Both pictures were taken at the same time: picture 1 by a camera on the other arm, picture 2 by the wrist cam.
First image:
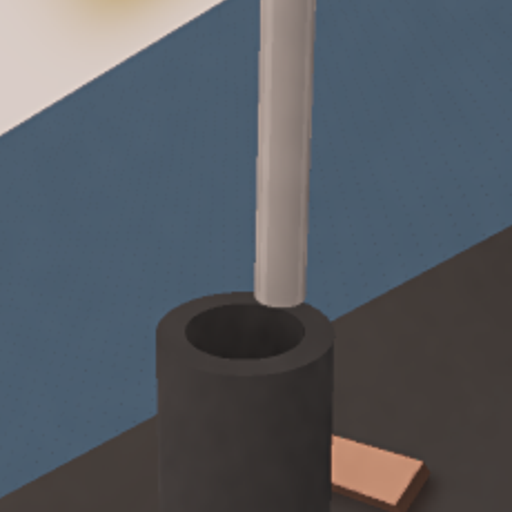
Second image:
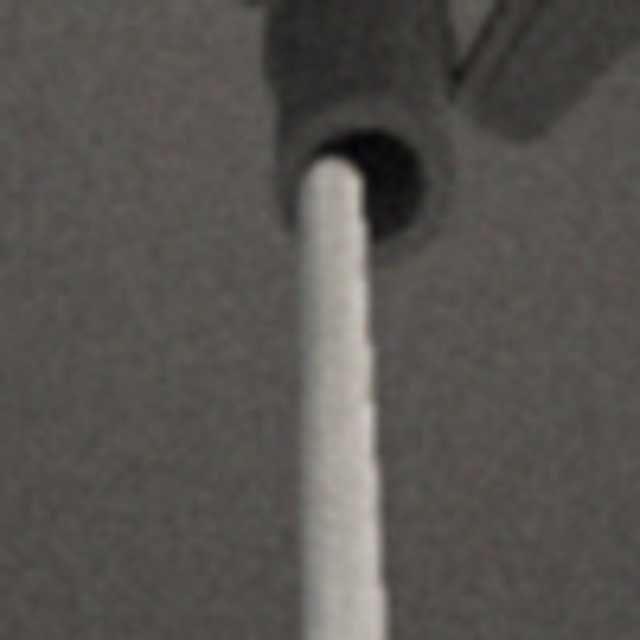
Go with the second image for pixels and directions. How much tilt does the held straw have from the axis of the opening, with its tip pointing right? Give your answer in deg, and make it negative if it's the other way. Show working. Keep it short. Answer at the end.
Tip at (331, 186)
50 mm back along its center line: (338, 467)
If it were straight, that would be at (336, 497)
The difference has a component of 3.5 px right
At about 16.88 px/mm, that's 3.5 / 16.88 = 0.2 mm
Its back end leans asin(0.2 / 50) = 0° that way
Answer: 0
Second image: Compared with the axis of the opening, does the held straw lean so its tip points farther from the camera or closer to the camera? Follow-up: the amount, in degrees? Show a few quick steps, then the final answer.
If it were straight, the held straw would be seen about 22° from end-on
It's seen about 19° from end-on
Its back end leans 22 - 19 = 3° closer to the camera, so its tip points farther from the camera
Answer: farther, 3 degrees
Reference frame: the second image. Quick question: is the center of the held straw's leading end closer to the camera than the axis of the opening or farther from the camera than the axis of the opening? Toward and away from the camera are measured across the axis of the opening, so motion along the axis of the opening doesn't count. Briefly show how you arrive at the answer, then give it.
The second image: tip at (331, 186), opening at (365, 185)
The first image: tip at (280, 295), opening at (245, 330)
Let g be the gap along the axis, d the offset away from the second image's camera, and s the offset to the right in the second image
s ≈ -2.6 mm
In the second image it looks 0.0 mm out along the axis: 0.37 g + 0.93 d + 0.02 s = 0.0
In the first image it looks 2.7 mm out along the axis: 0.89 g + 0.39 d - 0.23 s = 2.7
Solving: g = 2.8 mm, d = -1.1 mm
Answer: closer
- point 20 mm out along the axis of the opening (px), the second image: (370, 289)
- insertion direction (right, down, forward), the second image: [-0.02, -0.31, 0.95]
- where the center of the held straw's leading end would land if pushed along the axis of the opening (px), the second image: (331, 172)
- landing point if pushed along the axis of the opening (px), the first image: (279, 327)
